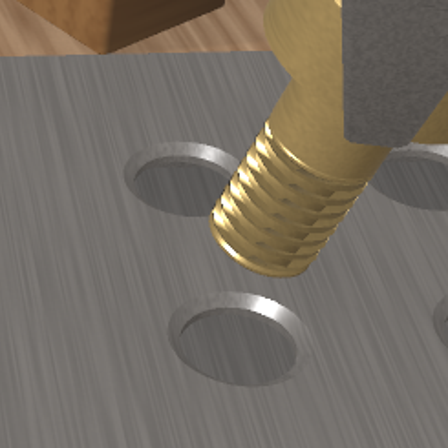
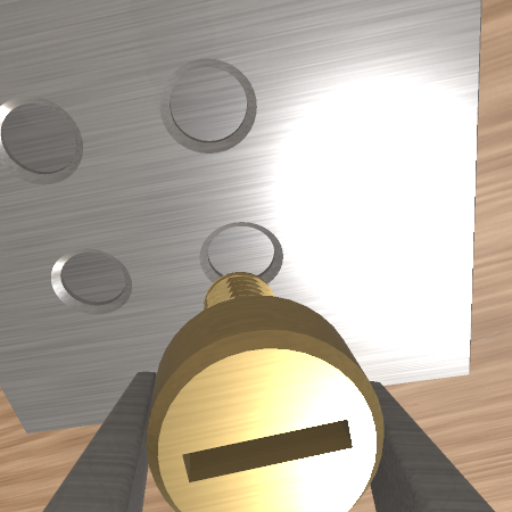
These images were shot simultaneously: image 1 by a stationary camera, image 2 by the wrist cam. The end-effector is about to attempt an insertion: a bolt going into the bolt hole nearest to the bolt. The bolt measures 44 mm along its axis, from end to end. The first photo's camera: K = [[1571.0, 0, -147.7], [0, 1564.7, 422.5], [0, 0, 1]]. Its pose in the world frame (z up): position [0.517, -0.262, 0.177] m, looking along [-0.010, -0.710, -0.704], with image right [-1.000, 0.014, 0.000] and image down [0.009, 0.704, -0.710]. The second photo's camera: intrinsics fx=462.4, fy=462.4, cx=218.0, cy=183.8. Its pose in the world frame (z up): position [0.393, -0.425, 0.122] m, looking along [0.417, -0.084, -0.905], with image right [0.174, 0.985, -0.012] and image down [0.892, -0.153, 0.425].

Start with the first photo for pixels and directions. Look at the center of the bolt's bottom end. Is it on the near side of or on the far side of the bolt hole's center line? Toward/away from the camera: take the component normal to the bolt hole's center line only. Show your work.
The first photo: tip at (258, 239), bolt hole at (239, 337)
The second photo: tip at (239, 304), bolt hole at (241, 258)
Let g be the gap along the axis, d the offset away from the first photo's camera, and s the offset to the right in the first photo
s ≈ -0.5 mm
In the first photo it looks 13.8 mm out along the axis: 0.76 g + 0.65 d = 13.8
In the second photo it looks -1.0 mm across the axis (right is positive): -0.97 d + 0.22 s = -1.0
Solving: g = 17.4 mm, d = 0.9 mm
Answer: far side
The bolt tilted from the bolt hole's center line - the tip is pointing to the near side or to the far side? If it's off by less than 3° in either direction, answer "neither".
neither
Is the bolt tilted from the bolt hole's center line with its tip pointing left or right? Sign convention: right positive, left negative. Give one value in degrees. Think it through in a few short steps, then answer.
Tip at (258, 239)
20 mm back along its center line: (330, 131)
If it were straight, that would be at (287, 117)
The difference has a component of 45.2 px right
At about 7.96 px/mm, that's 45.2 / 7.96 = 5.7 mm
Its tail end leans asin(5.7 / 20) = 17° that way, so its tip points left
Answer: -17
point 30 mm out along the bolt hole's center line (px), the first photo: (279, 168)
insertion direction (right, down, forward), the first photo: [0.00, 0.71, 0.70]
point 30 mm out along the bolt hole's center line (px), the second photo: (246, 347)
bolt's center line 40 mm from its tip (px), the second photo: (263, 429)
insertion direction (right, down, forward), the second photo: [0.01, -0.43, 0.91]
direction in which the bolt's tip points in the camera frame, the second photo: [-0.03, -0.15, 0.99]
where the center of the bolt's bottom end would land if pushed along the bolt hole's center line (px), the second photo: (237, 259)
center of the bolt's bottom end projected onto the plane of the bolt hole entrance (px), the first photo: (237, 333)
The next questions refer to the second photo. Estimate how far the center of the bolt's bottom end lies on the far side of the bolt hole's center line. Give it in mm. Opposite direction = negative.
+0.3
